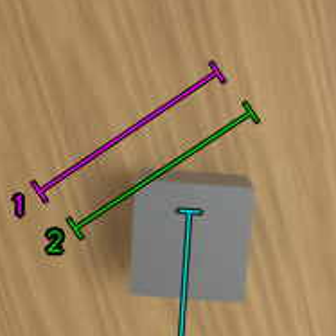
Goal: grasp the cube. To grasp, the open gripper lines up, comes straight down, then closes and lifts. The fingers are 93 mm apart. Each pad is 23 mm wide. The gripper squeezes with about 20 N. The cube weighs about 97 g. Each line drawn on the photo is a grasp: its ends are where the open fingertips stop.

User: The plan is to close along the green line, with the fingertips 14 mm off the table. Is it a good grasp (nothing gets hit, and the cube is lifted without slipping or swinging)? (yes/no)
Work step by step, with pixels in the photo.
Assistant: Open fingertips: (75, 228) and (251, 112)
Way in: clear.
The fingers overlap it by 34 mm from their tips.
They meet a corner or a slope.
That's too steep for friction to hold.
Answer: no
